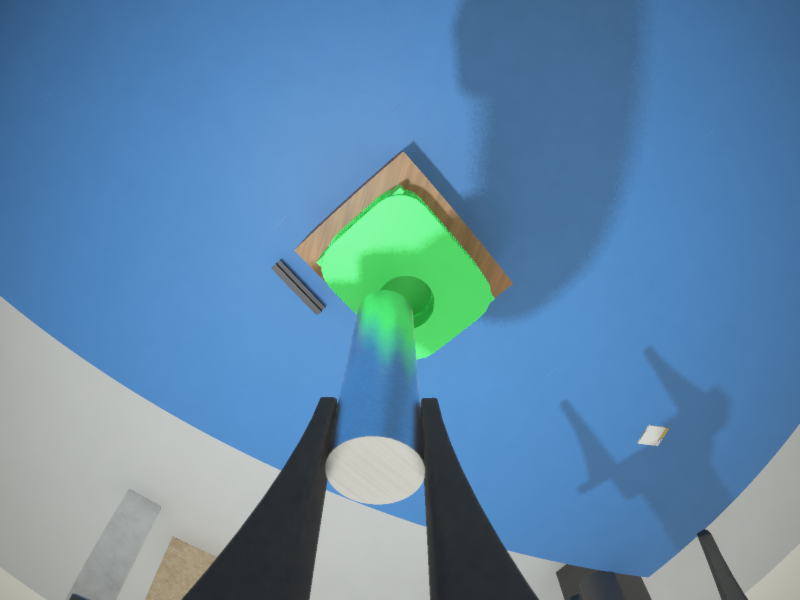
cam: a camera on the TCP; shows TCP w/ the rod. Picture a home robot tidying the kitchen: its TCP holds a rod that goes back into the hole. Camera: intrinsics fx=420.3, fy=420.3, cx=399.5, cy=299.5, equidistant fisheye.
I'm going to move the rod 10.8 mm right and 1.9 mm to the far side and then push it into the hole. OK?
Yes. It's already straight, so go ahead.
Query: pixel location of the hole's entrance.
(405, 303)
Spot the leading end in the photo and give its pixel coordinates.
(384, 316)
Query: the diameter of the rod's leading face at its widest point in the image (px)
56 px
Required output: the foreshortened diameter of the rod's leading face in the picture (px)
51 px
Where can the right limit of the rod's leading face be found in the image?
(413, 315)
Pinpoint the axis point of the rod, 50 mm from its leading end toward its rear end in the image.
(381, 370)
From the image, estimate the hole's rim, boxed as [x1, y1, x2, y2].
[376, 275, 434, 329]
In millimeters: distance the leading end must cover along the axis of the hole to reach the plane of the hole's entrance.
21.3 mm
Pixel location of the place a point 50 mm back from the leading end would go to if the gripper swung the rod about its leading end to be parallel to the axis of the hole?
(383, 368)
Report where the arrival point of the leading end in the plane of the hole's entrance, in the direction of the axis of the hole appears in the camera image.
(385, 300)
